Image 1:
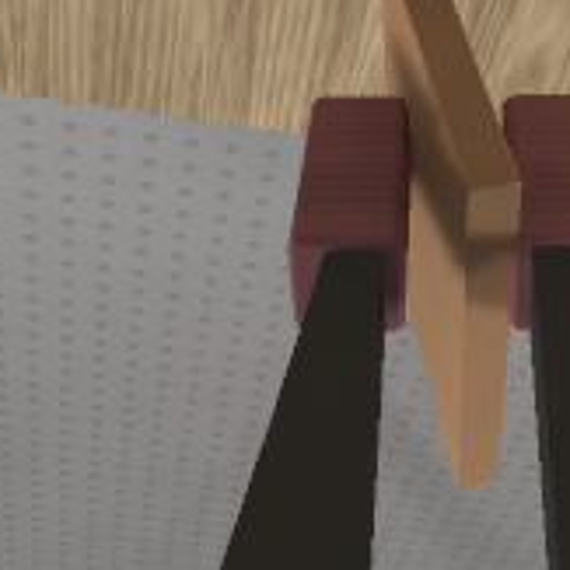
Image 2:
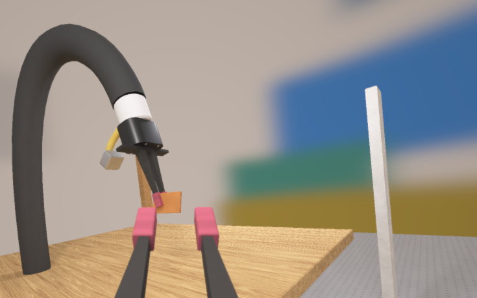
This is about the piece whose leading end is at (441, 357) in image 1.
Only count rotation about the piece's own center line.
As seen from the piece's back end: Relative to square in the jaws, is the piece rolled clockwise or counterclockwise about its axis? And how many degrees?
Counterclockwise, 14°
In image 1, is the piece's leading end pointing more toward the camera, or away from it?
Away
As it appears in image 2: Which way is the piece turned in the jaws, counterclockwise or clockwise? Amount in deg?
Clockwise, 14°
